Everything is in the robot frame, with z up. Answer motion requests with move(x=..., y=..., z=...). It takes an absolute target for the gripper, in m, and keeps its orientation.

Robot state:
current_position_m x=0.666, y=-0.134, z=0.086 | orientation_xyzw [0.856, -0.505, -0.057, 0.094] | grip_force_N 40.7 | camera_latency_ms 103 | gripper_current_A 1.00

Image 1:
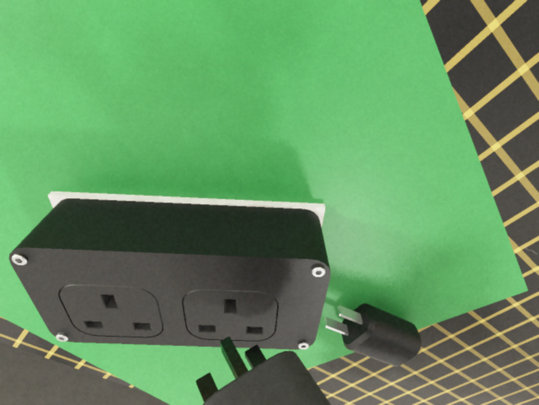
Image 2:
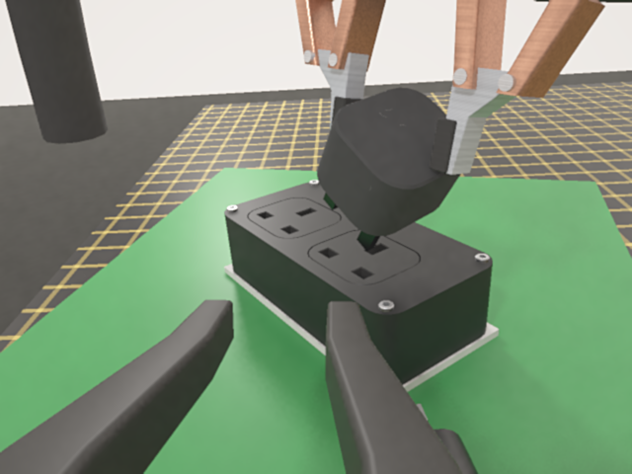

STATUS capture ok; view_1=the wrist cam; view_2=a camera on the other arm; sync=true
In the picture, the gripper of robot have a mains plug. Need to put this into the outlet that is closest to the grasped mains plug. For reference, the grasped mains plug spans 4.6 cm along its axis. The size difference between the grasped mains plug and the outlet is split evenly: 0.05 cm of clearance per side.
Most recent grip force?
40.7 N
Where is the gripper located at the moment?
x=0.666, y=-0.134, z=0.086
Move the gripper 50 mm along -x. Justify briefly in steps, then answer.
Now at x=0.666, y=-0.134, z=0.086
Move by x=-0.050, y=0.000, z=0.000
x: 0.666 - 0.050 = 0.616
y: -0.134 + 0.000 = -0.134
z: 0.086 + 0.000 = 0.086
Final answer: move(x=0.616, y=-0.134, z=0.086)
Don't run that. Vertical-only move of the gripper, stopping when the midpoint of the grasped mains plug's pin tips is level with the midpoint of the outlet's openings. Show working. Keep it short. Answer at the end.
Now at x=0.666, y=-0.134, z=0.086
Move by x=0.000, y=0.000, z=-0.018
x: 0.666 + 0.000 = 0.666
y: -0.134 + 0.000 = -0.134
z: 0.086 - 0.018 = 0.068
Final answer: move(x=0.666, y=-0.134, z=0.068)
